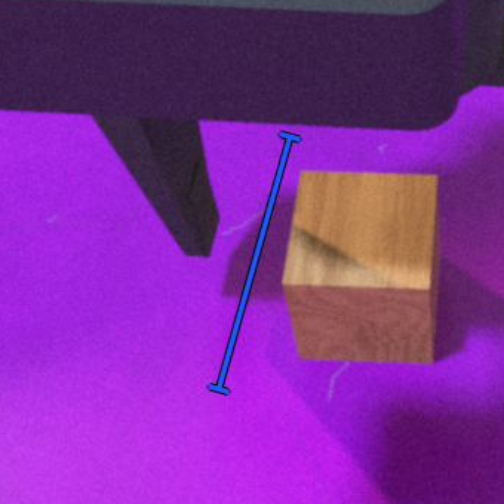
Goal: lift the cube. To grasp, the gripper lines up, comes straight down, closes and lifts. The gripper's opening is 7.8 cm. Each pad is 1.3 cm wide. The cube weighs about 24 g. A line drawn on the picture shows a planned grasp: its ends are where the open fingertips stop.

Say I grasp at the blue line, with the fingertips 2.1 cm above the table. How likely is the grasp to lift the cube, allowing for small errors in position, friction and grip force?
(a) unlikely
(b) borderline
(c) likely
a
